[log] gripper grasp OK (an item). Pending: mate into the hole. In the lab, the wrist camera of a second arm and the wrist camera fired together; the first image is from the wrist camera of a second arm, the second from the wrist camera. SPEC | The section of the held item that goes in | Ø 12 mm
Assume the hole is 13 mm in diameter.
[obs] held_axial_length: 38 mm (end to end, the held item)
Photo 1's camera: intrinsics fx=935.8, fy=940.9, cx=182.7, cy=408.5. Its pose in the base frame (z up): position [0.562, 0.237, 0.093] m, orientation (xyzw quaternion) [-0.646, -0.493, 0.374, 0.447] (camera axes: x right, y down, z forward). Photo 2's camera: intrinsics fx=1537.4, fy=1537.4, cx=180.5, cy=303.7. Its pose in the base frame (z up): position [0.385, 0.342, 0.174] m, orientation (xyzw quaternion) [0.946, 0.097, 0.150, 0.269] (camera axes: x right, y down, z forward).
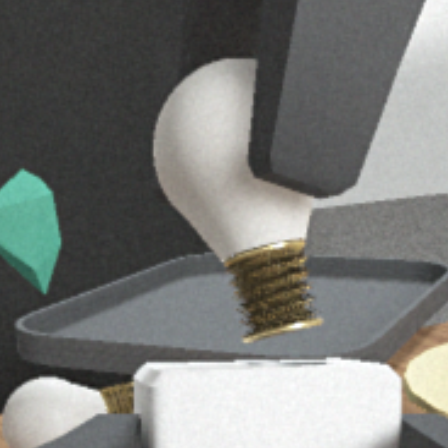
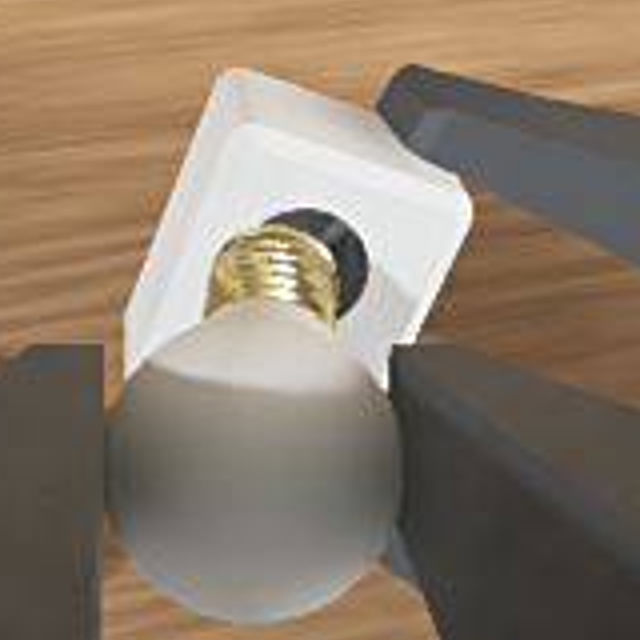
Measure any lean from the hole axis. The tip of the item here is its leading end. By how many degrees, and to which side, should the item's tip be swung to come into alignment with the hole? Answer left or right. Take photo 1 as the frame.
13 degrees, left

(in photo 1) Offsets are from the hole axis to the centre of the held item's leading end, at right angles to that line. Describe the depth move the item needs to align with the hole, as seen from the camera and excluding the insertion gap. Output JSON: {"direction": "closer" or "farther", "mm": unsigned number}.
{"direction": "closer", "mm": 3.3}

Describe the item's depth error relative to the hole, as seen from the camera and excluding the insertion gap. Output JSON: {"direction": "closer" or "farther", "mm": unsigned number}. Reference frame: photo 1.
{"direction": "farther", "mm": 3.3}

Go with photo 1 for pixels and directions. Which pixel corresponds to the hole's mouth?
x=287, y=363

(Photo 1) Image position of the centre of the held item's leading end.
x=283, y=333

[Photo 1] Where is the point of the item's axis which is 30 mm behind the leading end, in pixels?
x=232, y=123

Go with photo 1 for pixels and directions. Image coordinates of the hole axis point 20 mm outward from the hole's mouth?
x=285, y=215

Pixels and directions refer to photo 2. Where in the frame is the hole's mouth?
x=301, y=271

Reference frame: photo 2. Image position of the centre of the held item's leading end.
x=273, y=275

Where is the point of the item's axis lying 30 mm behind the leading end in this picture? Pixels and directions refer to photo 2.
x=248, y=498

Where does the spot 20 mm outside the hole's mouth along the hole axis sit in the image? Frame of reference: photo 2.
x=328, y=372

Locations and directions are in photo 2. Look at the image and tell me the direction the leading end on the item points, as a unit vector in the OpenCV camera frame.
[0.11, -0.58, 0.80]

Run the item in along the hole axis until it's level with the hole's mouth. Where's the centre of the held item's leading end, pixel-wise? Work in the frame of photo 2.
x=269, y=257

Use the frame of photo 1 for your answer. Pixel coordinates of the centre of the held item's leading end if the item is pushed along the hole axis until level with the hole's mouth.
x=283, y=362

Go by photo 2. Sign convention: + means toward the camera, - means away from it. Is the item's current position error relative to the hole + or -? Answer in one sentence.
The error is +.
